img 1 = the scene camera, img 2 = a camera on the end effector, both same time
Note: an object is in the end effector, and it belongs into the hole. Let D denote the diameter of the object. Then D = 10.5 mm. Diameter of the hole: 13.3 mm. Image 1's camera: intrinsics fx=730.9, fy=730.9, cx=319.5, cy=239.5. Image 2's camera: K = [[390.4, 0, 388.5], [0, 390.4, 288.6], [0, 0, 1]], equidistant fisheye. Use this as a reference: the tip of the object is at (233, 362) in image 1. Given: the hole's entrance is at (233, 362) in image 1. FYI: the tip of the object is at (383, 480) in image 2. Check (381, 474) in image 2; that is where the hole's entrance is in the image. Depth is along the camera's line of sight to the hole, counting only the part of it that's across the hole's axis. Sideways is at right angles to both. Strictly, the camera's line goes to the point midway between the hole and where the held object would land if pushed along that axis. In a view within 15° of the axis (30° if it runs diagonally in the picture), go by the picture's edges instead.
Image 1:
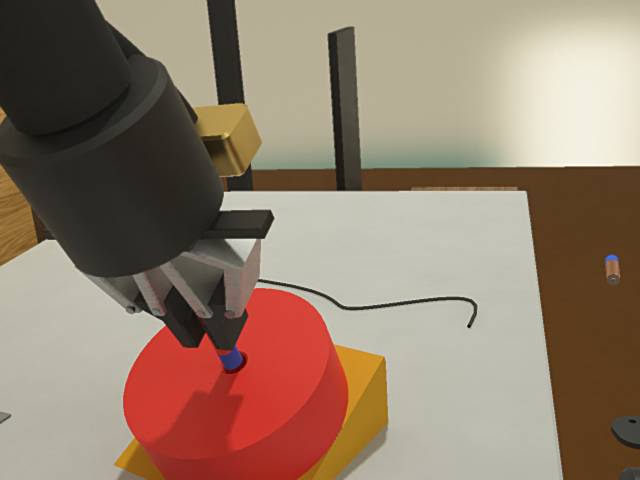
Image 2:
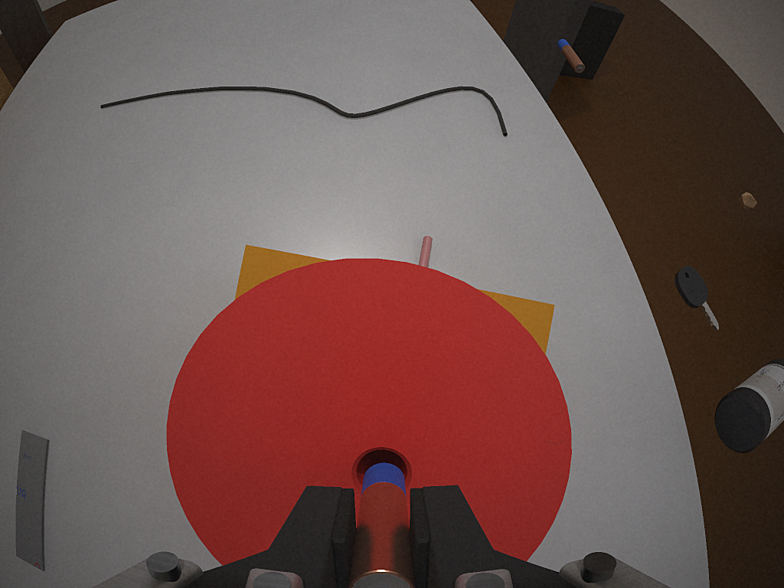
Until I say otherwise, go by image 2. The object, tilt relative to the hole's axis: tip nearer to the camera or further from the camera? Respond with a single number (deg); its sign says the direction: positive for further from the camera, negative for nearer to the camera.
0
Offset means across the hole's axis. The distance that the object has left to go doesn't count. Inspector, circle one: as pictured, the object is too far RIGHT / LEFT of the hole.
Right
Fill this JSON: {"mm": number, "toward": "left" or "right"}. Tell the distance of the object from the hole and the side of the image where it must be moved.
{"mm": 0.6, "toward": "left"}
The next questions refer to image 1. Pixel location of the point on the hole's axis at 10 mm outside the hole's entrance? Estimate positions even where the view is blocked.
(227, 349)
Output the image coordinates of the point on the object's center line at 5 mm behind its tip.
(229, 355)
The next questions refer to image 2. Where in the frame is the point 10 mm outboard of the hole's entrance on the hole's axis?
(381, 491)
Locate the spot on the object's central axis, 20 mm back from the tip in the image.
(383, 520)
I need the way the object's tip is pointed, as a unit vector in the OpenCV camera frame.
[0.00, 0.04, 1.00]
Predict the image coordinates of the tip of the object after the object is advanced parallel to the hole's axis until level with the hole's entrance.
(384, 477)
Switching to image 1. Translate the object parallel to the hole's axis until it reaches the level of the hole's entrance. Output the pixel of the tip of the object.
(234, 364)
